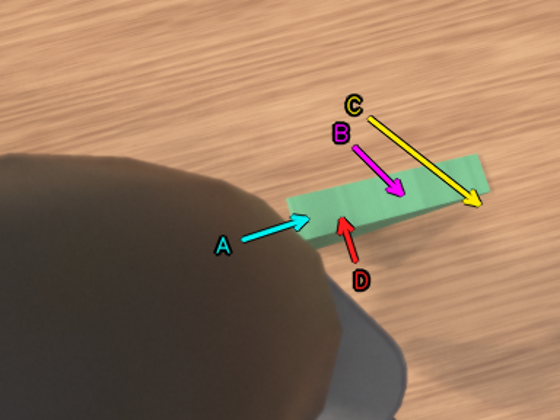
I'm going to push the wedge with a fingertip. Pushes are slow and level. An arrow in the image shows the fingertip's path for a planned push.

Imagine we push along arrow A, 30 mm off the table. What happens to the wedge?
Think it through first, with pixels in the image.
The push goes from (243, 239) to (306, 219).
In the image, it goes mostly right.
The center of mass is at (367, 206). Projected to the push's height, it's at (365, 200).
The push's line passes through the center of mass.
Pushing right, through the center of mass, slides it with almost no turn.
Answer: It slides along with almost no turn.
